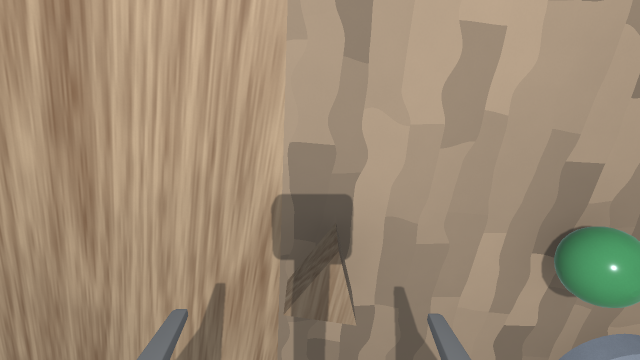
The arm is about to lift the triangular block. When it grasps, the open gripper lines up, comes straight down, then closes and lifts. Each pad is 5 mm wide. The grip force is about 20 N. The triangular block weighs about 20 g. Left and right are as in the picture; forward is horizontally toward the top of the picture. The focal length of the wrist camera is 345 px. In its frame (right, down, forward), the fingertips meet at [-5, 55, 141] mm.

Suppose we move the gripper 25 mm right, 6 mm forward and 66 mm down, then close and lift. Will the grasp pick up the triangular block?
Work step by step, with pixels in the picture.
Open fingertips: [268, 217] and [437, 221]
Their height above the table: 10 mm
Way in: clear.
Between the pads: nothing. They close 6 mm to the side of it.
Answer: No

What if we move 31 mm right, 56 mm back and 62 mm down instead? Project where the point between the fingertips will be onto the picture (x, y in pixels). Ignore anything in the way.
[359, 307]

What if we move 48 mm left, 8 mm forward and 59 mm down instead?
[224, 224]

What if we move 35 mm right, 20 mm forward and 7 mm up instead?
[401, 286]

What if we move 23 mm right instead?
[365, 314]

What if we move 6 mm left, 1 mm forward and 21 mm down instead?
[297, 278]

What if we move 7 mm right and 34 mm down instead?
[323, 263]

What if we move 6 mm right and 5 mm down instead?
[324, 305]

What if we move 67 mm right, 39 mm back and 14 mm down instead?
[445, 351]
